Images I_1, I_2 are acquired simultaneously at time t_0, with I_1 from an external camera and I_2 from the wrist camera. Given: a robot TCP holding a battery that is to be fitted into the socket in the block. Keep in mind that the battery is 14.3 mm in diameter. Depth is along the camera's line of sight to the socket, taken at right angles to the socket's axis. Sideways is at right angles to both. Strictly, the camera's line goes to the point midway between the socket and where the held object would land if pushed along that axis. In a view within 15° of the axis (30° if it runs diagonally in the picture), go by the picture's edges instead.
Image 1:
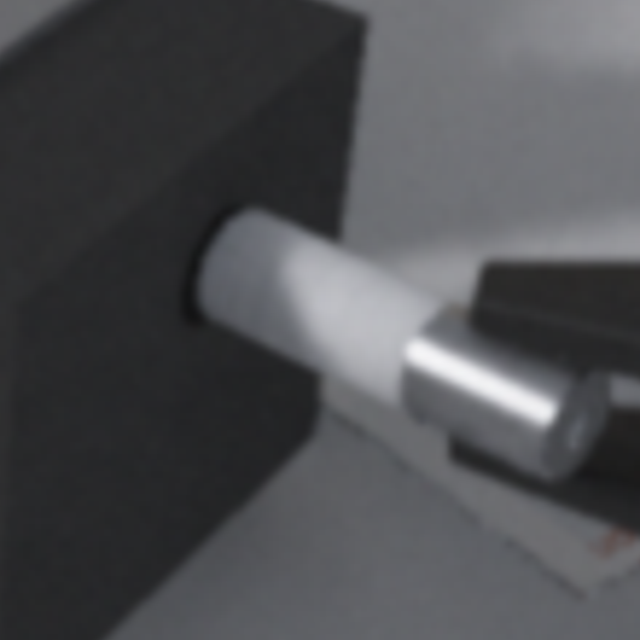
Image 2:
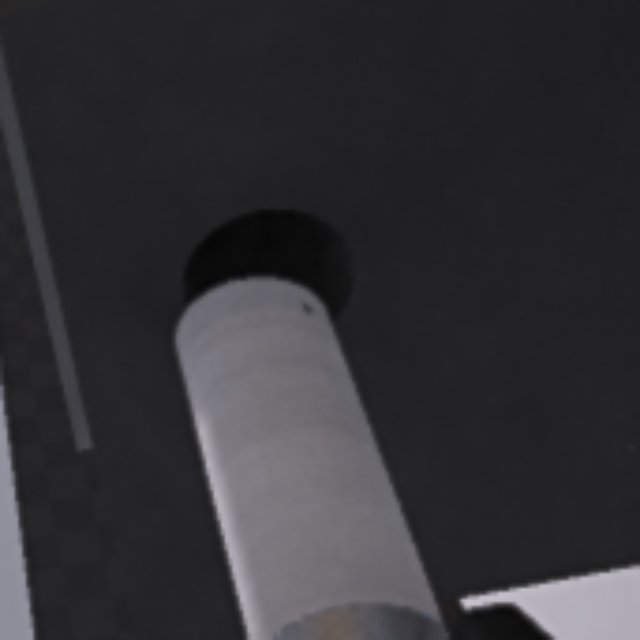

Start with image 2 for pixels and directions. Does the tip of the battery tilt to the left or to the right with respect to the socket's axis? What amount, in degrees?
4 degrees right
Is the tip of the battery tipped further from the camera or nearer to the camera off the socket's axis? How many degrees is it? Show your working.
Tip at (251, 330)
20 mm back along its center line: (314, 533)
If it were straight, that would be at (321, 509)
The difference has a component of 21.9 px further from the camera
At about 9.4 px/mm, that's 21.9 / 9.4 = 2.3 mm
Its rear end leans asin(2.3 / 20) = 7° that way, so its tip points nearer to the camera
Final answer: 7 degrees nearer
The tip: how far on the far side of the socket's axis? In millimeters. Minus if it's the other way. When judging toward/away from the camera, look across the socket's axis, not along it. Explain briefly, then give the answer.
Image 2: tip at (251, 330), socket at (268, 281)
Image 1: tip at (234, 263), socket at (216, 266)
Let g be the gap along the axis, d the offset away from image 2's camera, and s the offset to the right in image 2
s ≈ -3.2 mm
In image 2 it looks 3.4 mm out along the axis: 0.68 g + 0.73 d + 0.01 s = 3.4
In image 1 it looks 1.9 mm out along the axis: 0.92 g - 0.26 d + 0.29 s = 1.9
Solving: g = 3.5 mm, d = 1.5 mm
Final answer: 1.5
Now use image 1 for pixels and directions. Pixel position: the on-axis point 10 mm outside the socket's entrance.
(285, 294)
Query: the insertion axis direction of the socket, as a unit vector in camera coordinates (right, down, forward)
[-0.81, -0.36, 0.46]
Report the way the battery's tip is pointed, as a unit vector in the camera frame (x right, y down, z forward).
[-0.73, -0.39, 0.57]
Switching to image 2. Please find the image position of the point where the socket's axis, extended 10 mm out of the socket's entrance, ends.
(301, 359)
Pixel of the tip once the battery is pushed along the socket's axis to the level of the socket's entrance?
(241, 304)
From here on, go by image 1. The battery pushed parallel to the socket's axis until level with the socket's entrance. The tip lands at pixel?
(209, 253)
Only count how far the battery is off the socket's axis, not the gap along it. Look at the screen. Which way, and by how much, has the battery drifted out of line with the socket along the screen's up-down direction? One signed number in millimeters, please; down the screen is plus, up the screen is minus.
-1.1 mm
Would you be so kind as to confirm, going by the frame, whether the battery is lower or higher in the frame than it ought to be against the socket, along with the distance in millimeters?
Higher, 1.1 mm
